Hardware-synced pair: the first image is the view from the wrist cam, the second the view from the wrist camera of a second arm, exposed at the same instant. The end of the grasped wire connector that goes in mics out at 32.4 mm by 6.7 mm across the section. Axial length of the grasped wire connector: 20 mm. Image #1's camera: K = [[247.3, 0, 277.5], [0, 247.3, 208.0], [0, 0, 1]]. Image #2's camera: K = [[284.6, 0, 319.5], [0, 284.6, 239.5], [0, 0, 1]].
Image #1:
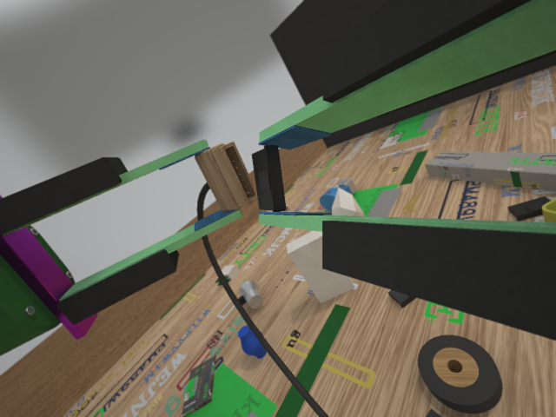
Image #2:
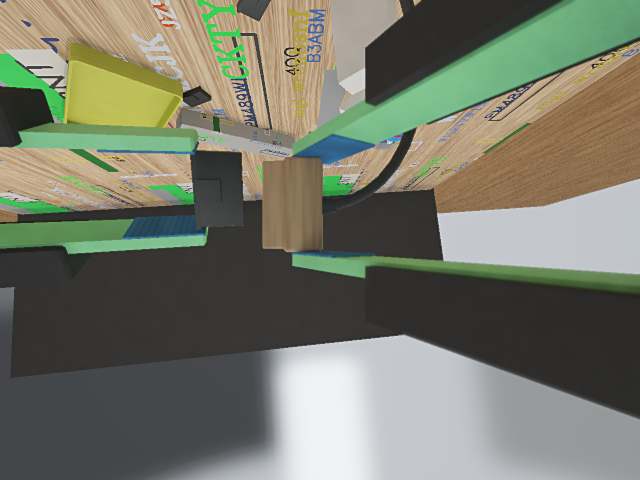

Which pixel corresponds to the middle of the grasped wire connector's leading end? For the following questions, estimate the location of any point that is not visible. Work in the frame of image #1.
x=260, y=181

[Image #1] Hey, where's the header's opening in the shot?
x=241, y=173

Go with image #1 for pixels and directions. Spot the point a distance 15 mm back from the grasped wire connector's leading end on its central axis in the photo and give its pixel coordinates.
x=271, y=179

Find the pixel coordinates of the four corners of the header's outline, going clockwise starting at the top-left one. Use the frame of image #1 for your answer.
x=224, y=149, x=233, y=145, x=256, y=195, x=249, y=200

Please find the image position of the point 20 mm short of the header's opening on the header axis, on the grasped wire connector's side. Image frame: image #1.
x=265, y=166

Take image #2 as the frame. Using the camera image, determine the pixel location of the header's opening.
x=265, y=206

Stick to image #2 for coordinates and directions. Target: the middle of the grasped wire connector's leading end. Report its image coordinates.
x=242, y=189

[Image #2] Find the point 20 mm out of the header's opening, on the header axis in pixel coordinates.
x=222, y=206

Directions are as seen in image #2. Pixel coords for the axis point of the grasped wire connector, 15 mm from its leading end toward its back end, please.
x=206, y=189

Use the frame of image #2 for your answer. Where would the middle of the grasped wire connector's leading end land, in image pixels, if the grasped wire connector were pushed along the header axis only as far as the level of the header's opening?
x=266, y=189

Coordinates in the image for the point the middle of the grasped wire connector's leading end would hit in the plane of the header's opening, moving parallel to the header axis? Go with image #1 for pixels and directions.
x=247, y=184

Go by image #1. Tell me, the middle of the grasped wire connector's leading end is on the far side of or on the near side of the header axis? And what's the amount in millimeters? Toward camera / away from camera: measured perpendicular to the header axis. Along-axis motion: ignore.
3 mm to the far side

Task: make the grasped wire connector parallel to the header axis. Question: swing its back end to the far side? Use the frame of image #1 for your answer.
Yes

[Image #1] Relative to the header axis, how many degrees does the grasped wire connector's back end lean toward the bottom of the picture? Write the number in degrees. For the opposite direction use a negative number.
+1

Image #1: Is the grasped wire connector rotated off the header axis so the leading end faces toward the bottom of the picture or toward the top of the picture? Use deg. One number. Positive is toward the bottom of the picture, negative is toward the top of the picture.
-1

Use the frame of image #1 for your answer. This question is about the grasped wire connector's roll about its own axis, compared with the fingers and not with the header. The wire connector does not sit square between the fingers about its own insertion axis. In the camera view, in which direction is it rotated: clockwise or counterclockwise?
Counterclockwise

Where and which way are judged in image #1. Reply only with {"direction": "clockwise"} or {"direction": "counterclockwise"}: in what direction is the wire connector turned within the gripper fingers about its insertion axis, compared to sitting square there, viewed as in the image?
{"direction": "counterclockwise"}

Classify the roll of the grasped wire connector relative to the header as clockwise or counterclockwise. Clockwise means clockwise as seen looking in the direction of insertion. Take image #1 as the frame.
Clockwise

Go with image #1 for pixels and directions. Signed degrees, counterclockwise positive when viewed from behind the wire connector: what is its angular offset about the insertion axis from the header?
-20
